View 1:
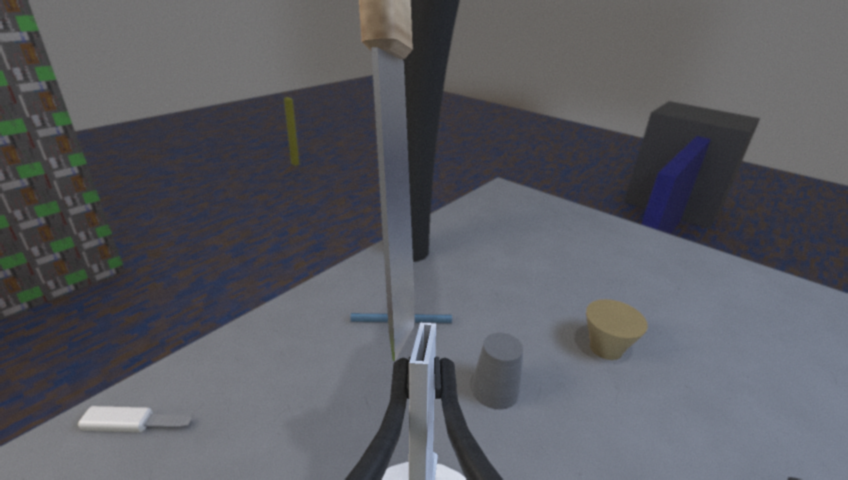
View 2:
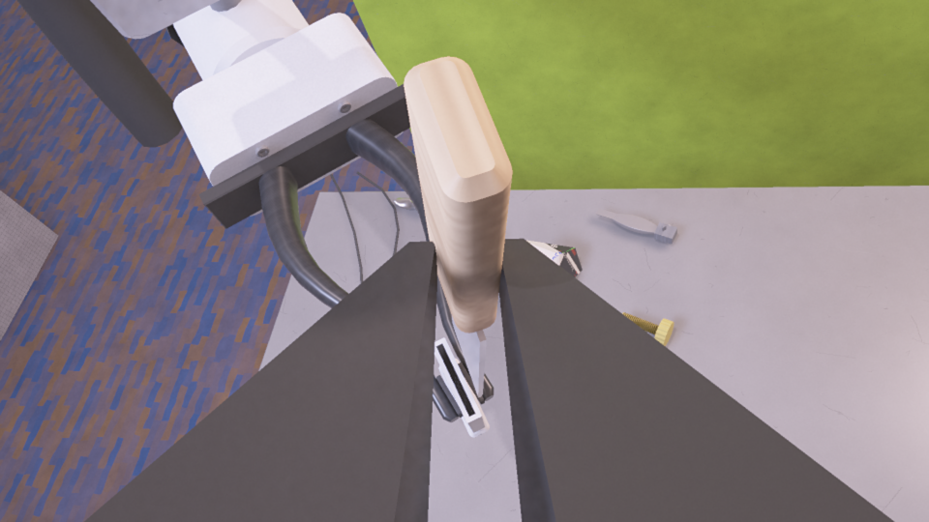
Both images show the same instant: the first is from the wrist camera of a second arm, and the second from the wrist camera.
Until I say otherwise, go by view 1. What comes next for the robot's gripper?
Swing the grasped part's back end 3° to the right, pivoting on its tip. Turn it 6° anticlockwise, as seen from its back end. Move the grasped part 6 mm to the right and 2 mm further from the camera. Then slide it straight in.
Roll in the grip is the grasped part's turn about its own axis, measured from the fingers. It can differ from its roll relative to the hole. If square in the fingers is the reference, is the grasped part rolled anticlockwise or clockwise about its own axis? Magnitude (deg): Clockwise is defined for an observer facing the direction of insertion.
18° anticlockwise
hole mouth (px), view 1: (424, 341)
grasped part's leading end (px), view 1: (404, 342)
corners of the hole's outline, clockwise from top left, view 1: (424, 324), (431, 324), (423, 361), (415, 360)
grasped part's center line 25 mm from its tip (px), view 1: (399, 254)
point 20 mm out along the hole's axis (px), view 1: (425, 272)
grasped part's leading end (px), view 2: (467, 363)
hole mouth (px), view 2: (455, 379)
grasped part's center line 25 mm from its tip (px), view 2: (466, 344)
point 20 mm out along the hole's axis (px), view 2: (450, 369)
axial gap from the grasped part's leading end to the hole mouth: 1 mm
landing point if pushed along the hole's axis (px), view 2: (467, 363)
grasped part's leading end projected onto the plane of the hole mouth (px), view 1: (404, 344)
